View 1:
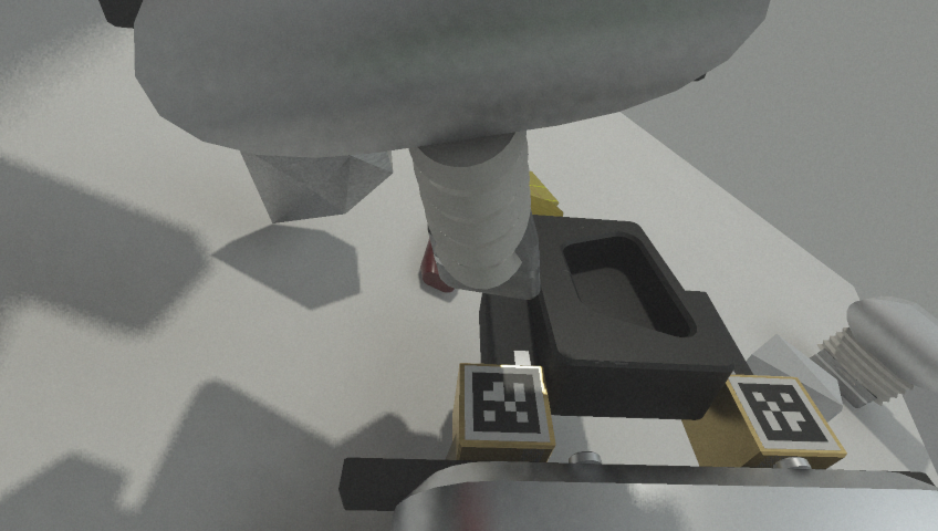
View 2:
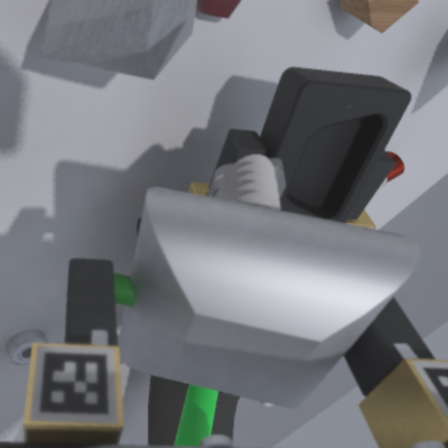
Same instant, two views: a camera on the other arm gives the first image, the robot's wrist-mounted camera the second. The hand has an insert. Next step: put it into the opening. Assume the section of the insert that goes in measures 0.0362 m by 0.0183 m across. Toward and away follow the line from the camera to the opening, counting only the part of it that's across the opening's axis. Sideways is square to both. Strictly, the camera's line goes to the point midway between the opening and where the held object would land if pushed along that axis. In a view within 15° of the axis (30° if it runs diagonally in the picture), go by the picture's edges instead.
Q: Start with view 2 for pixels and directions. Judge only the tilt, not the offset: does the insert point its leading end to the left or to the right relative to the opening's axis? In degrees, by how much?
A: 14° right
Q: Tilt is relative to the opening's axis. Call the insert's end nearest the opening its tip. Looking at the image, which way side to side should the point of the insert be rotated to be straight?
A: Left
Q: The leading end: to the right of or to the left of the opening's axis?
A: left
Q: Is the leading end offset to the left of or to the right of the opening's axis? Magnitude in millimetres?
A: 28.8 mm left
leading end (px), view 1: [484, 243]
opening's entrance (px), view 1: [617, 274]
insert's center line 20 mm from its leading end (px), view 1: [471, 158]
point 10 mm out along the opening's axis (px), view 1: [629, 239]
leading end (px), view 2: [235, 199]
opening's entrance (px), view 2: [329, 170]
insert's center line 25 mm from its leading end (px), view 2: [236, 249]
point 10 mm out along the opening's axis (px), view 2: [343, 184]
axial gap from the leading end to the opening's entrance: 11.3 mm
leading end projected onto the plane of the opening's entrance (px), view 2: [226, 182]
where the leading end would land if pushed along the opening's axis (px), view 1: [478, 286]
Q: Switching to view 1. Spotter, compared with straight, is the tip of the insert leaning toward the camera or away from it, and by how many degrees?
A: Away from the camera, 11°
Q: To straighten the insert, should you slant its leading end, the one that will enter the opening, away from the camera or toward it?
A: toward
